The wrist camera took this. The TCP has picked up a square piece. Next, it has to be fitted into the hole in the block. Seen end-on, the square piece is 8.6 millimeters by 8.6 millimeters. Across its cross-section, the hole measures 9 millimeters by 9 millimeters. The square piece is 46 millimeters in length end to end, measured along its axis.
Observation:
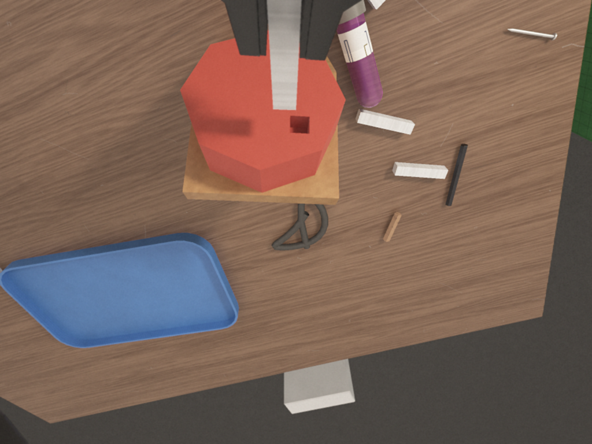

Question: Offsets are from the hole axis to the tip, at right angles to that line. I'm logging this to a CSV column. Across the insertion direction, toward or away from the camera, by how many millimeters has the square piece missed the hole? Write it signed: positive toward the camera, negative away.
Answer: 4.1
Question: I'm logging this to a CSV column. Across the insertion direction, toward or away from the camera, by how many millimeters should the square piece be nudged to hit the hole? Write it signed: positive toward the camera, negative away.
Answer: -4.1
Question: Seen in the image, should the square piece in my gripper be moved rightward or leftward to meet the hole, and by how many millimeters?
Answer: Rightward, 7.1 mm
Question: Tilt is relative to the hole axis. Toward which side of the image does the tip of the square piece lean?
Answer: Right
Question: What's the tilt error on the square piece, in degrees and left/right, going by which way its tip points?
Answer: 2° right
